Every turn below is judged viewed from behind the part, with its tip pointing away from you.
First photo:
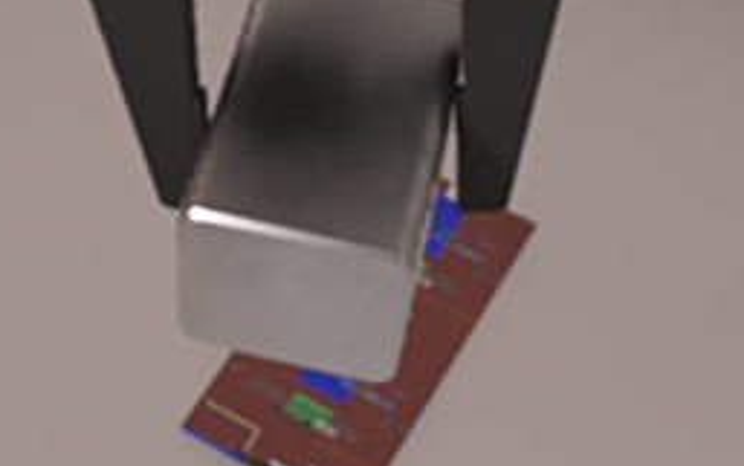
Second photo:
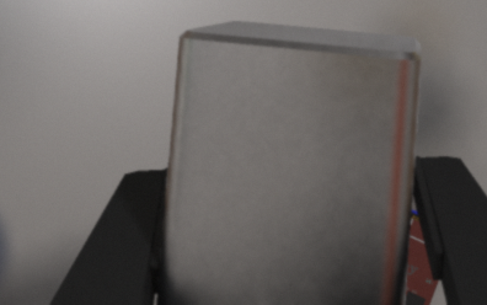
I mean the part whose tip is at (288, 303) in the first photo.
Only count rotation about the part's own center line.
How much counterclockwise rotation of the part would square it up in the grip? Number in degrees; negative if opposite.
-10
